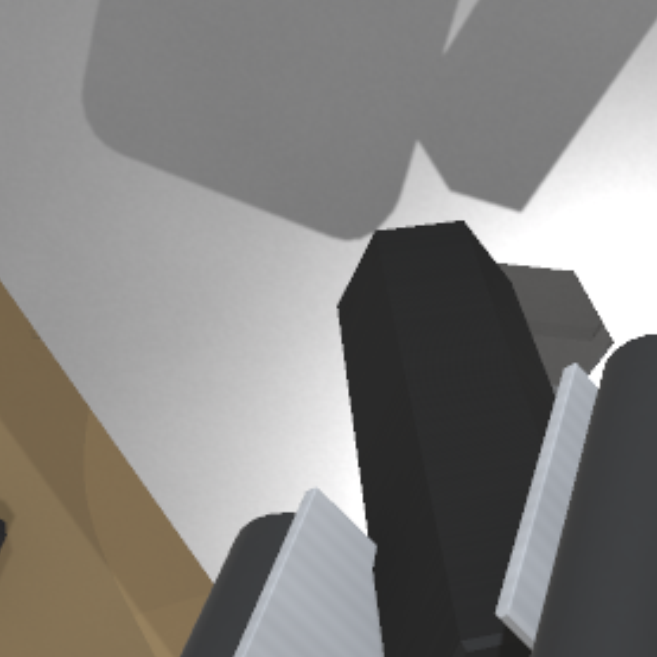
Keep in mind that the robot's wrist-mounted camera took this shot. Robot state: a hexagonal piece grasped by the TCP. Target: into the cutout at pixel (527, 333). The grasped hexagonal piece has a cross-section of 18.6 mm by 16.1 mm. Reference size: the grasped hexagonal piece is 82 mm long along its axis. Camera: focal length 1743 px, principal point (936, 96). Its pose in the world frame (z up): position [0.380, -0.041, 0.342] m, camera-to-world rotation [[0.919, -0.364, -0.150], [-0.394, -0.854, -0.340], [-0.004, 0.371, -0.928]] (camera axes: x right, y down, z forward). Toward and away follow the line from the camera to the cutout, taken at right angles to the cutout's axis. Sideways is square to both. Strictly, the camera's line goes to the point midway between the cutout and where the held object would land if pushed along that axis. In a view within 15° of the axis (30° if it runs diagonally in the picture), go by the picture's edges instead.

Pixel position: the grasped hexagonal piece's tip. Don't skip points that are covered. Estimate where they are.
(425, 292)
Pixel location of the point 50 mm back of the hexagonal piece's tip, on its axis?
(481, 508)
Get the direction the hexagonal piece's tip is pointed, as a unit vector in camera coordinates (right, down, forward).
[-0.36, -0.27, 0.89]
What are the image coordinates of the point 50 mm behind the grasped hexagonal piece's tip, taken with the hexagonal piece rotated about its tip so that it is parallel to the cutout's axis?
(260, 575)
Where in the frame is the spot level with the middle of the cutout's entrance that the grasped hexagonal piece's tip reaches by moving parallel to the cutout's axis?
(460, 231)
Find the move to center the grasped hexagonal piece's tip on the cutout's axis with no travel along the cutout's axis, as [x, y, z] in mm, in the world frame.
[0.8, -15.3, 0.0]
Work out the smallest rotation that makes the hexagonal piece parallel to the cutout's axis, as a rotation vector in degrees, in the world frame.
[-4, -21, 0]
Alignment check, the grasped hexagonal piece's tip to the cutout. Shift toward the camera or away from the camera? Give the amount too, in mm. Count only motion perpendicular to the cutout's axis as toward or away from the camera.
Away, 8.8 mm
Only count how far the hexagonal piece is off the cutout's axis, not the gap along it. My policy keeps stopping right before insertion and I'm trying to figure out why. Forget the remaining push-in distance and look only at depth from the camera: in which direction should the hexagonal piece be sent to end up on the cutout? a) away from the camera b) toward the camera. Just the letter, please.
a
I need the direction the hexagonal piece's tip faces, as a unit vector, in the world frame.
[-0.37, 0.06, -0.93]
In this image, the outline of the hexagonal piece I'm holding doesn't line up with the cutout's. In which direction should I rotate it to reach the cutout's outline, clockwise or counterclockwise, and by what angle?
Clockwise, 6°.
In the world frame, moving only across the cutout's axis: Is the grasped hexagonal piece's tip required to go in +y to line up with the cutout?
No
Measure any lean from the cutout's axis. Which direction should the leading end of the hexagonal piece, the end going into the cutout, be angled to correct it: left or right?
right
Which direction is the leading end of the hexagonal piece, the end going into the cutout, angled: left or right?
left
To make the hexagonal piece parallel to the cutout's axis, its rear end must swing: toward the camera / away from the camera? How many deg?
Away, 15 deg
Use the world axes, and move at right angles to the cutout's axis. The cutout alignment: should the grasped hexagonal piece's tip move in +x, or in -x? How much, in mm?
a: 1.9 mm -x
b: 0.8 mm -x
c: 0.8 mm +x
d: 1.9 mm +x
c
